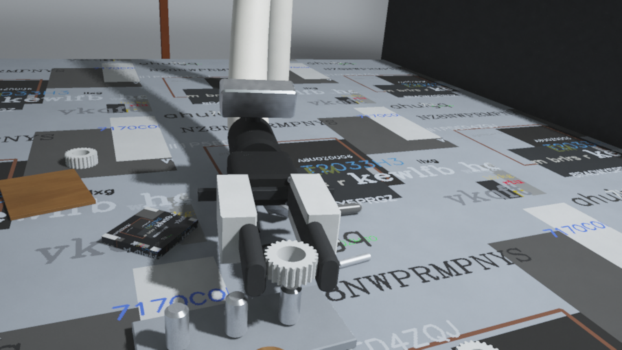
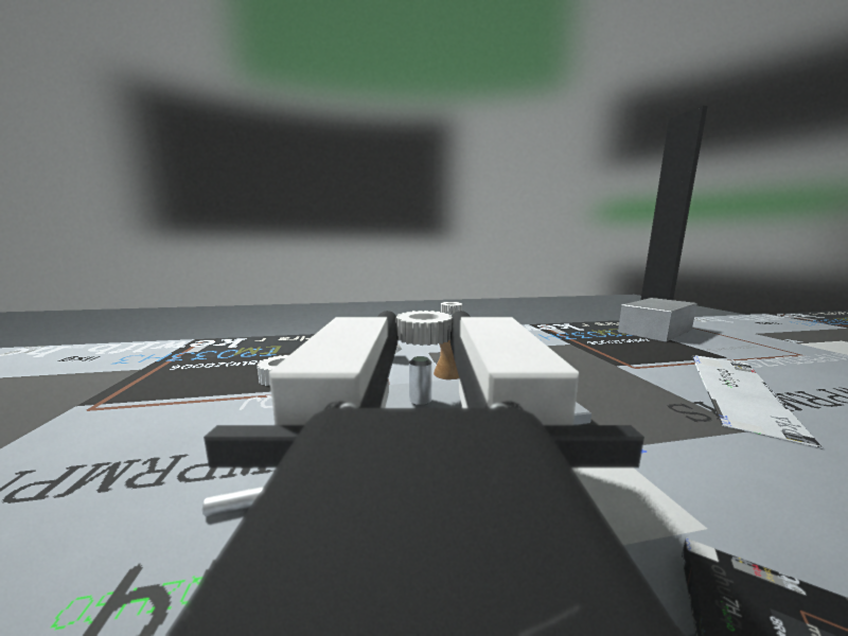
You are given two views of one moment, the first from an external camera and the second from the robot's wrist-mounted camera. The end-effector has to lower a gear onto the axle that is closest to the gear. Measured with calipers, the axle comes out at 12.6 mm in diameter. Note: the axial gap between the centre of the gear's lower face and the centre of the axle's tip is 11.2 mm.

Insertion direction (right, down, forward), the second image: [0.00, 0.98, 0.22]
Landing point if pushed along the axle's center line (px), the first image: [288, 287]
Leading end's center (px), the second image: [424, 337]
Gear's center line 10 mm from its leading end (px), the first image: [291, 256]
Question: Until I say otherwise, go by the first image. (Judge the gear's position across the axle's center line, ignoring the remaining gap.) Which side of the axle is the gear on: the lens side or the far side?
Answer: the lens side
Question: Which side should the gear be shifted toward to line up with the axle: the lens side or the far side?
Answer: the far side
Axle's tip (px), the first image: [291, 284]
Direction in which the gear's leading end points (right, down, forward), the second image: [0.00, 0.98, 0.22]
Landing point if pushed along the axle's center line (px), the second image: [424, 357]
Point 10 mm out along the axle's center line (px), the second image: [420, 340]
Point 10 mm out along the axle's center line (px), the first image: [292, 270]
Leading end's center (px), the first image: [290, 271]
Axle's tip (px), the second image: [420, 358]
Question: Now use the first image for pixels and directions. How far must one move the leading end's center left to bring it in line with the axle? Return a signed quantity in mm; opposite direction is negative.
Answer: -1.3
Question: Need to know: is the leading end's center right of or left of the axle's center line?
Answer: Left
